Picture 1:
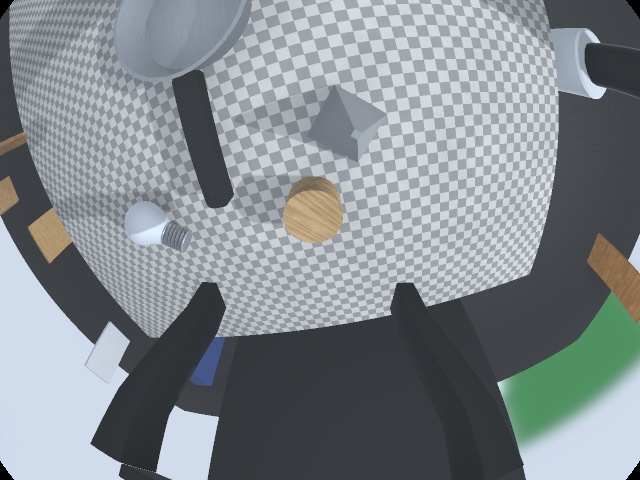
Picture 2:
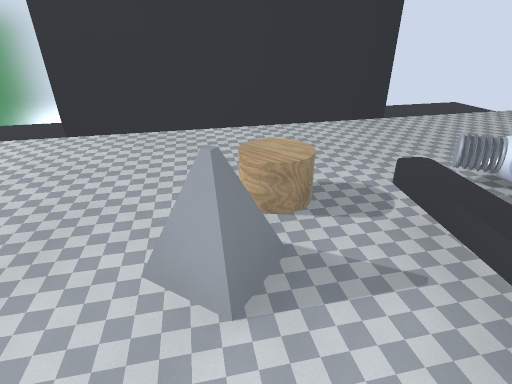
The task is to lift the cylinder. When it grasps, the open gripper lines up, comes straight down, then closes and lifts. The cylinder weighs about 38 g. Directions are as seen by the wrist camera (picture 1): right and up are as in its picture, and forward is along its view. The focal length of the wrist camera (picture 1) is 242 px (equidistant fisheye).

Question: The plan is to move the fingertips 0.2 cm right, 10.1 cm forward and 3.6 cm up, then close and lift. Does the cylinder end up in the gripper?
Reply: No

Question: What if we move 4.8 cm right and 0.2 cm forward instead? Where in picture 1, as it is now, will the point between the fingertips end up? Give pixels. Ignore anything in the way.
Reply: [394, 296]

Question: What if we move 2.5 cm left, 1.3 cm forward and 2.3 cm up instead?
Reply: [263, 252]

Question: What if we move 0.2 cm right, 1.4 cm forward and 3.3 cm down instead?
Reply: [310, 345]

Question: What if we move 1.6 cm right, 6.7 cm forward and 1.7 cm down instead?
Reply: [329, 299]

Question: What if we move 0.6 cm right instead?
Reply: [317, 298]

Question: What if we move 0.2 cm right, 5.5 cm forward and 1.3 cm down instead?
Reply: [312, 297]

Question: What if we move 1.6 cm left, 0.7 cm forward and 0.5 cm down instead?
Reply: [277, 303]

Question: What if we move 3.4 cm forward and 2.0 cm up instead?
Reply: [308, 255]
